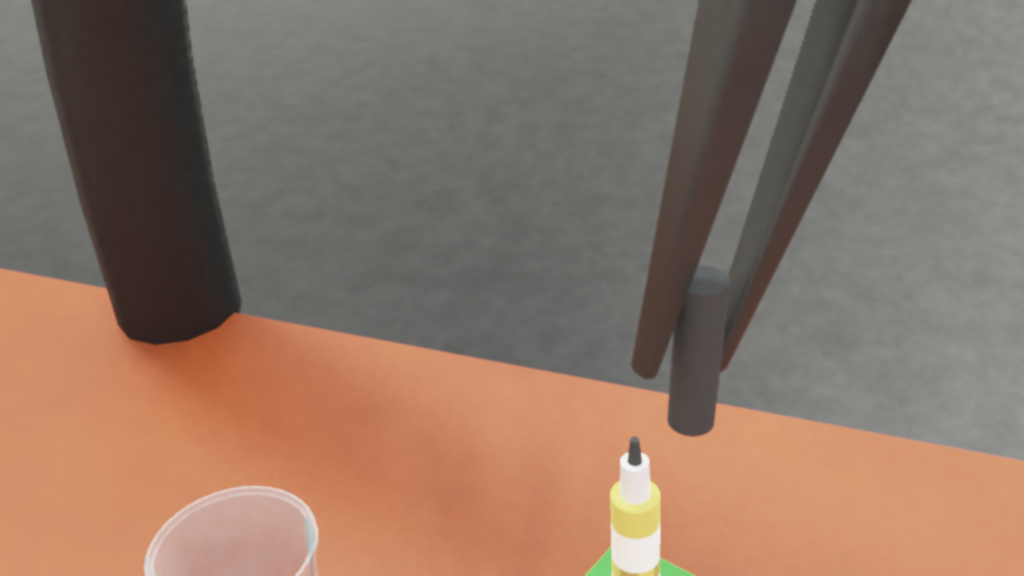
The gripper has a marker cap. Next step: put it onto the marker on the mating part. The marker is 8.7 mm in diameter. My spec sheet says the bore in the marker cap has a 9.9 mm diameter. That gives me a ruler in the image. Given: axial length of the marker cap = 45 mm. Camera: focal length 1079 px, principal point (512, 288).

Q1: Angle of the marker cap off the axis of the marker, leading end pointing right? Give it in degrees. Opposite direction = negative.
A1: -3
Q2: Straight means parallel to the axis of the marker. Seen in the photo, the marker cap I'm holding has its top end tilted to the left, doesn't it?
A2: No
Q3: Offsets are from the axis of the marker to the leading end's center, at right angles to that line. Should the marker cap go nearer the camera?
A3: No
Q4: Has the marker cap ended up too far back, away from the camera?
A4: No
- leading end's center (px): (690, 421)
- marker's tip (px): (634, 439)
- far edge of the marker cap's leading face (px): (690, 405)
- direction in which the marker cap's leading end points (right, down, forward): [0.03, 0.82, 0.57]
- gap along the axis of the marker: 11 mm
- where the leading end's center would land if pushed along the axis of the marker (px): (689, 452)
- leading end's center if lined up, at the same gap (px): (634, 408)
